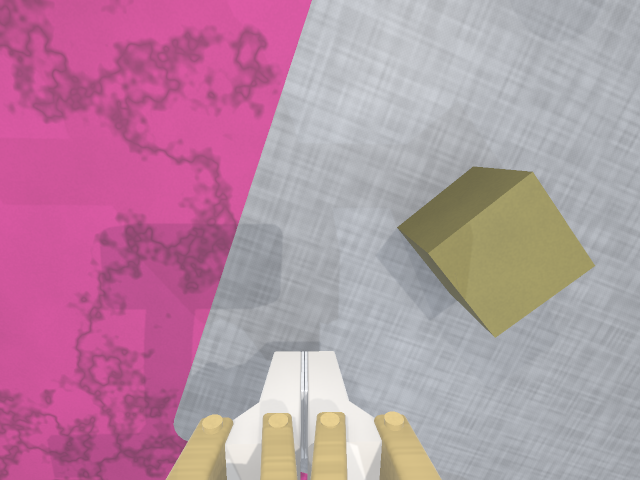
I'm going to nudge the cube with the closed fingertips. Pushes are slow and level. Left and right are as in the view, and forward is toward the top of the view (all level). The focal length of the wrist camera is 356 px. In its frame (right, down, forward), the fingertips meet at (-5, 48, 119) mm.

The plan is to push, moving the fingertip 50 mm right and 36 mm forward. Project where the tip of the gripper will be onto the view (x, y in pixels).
(460, 278)

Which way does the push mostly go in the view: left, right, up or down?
right

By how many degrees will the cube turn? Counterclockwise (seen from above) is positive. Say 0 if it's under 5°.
17
